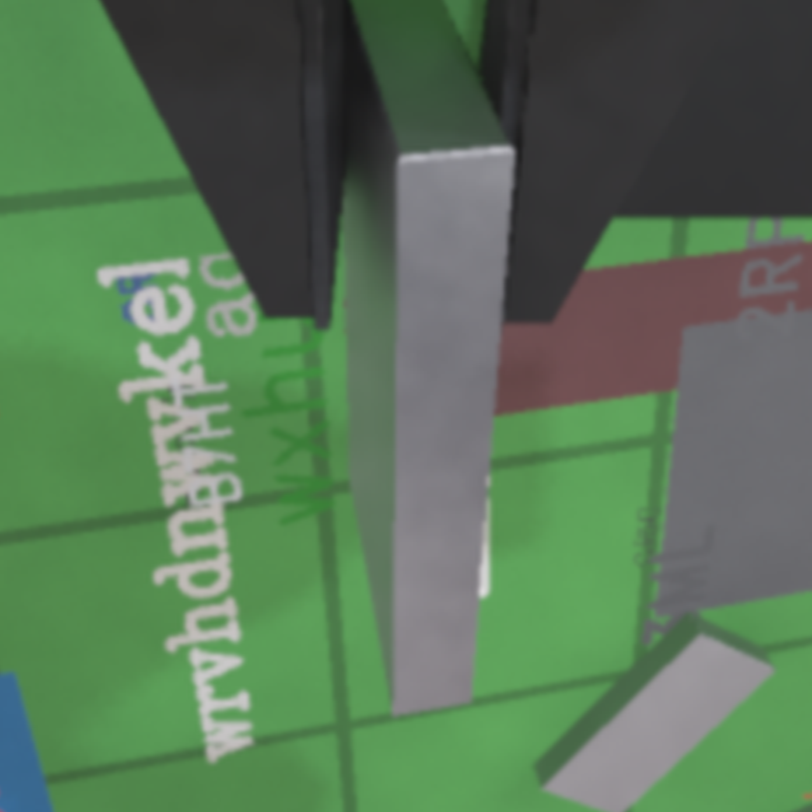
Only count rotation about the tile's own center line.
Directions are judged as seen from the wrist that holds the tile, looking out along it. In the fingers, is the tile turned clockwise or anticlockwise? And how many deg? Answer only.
11° anticlockwise

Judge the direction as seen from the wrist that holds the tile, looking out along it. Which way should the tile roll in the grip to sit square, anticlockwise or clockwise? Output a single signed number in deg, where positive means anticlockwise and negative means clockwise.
-11
